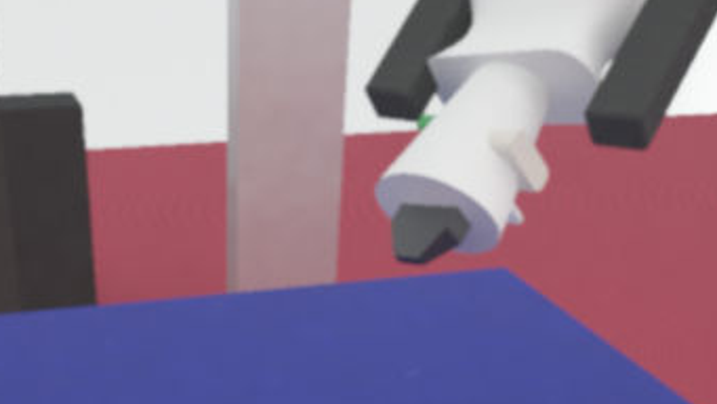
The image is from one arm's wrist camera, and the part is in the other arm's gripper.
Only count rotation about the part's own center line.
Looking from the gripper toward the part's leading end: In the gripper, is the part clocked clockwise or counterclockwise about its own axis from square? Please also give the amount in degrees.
12° clockwise
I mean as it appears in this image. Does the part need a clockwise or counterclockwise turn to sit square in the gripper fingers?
Clockwise
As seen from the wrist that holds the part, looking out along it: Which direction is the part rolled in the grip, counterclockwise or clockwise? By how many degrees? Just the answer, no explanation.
12° clockwise
